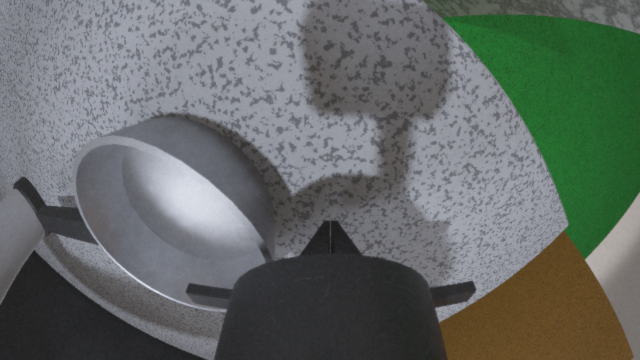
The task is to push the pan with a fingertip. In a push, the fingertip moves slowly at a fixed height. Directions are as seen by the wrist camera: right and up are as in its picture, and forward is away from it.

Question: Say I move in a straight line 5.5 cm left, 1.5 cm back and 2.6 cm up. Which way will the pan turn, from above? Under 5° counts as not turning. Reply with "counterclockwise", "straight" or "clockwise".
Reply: counterclockwise
